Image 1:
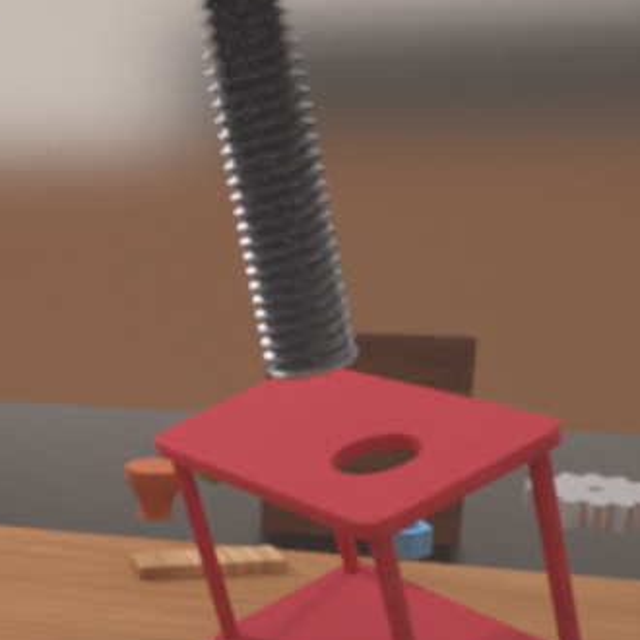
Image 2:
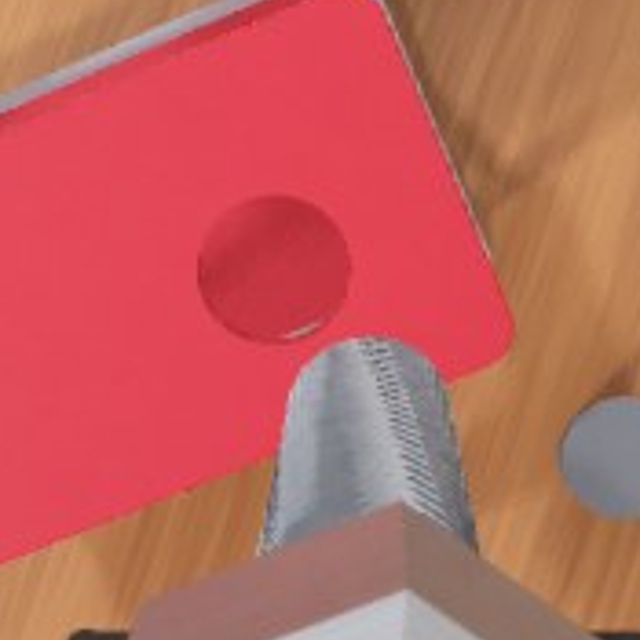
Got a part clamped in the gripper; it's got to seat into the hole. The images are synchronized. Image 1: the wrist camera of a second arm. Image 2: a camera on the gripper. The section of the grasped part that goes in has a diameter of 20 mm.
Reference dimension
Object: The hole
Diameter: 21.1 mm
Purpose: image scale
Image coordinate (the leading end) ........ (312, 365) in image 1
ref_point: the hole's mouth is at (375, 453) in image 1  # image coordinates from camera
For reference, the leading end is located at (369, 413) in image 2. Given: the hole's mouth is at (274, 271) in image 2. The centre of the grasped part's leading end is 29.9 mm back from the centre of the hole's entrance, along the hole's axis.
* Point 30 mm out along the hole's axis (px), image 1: (349, 335)
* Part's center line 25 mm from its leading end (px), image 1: (290, 253)
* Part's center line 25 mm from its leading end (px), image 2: (369, 469)
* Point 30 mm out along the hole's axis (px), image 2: (272, 322)
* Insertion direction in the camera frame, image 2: [-0.05, -0.15, 0.99]
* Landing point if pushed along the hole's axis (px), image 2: (359, 351)
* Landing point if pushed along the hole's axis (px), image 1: (341, 486)
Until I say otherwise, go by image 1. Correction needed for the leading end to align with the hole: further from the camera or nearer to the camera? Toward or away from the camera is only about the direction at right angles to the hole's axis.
Further
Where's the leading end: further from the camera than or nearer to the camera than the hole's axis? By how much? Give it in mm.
13.4 mm nearer
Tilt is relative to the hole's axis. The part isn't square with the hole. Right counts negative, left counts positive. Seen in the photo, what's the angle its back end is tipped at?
-2°
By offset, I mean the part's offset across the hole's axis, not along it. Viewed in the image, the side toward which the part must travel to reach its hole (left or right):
Right
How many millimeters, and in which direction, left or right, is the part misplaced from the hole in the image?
9.0 mm, left
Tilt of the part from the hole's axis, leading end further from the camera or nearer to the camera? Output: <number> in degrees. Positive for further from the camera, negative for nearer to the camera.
-3
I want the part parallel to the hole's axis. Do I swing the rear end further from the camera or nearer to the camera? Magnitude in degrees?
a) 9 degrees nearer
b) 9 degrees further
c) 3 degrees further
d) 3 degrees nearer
d
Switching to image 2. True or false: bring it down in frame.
False
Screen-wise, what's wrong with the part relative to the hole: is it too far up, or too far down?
It's too far down on the screen.
